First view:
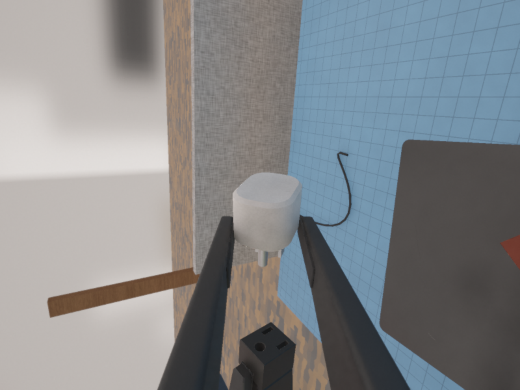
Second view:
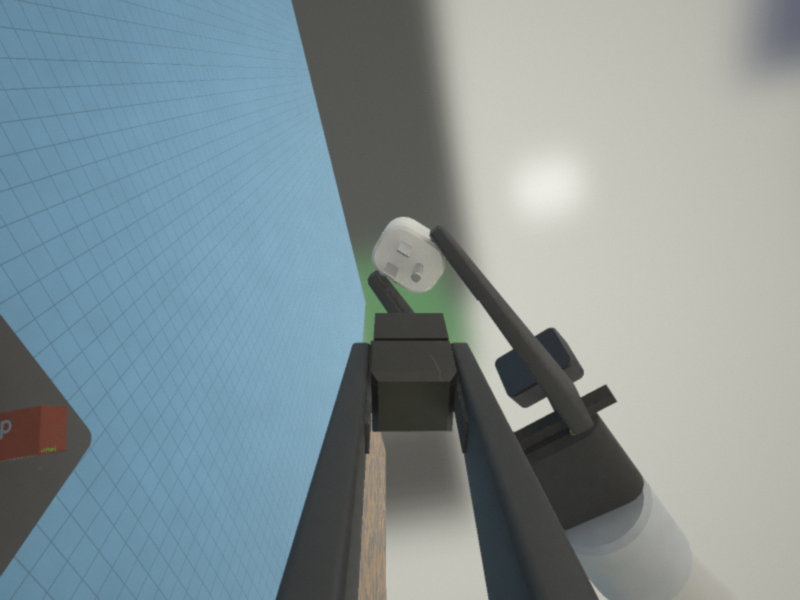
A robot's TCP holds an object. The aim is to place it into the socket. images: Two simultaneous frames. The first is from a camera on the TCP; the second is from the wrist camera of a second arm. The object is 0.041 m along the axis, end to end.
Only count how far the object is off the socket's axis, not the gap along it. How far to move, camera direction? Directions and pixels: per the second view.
6.3 mm away from the camera.

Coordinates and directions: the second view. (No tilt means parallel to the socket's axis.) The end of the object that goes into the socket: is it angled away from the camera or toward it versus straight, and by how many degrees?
Toward the camera, 4.6°

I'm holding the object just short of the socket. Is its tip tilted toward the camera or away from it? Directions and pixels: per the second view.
Toward the camera.

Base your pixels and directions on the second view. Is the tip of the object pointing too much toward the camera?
Yes

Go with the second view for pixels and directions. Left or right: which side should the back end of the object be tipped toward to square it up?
Left

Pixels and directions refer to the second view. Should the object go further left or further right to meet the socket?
left

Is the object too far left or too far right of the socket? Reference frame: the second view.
right

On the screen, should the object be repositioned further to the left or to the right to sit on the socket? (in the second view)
It should be repositioned further to the left.
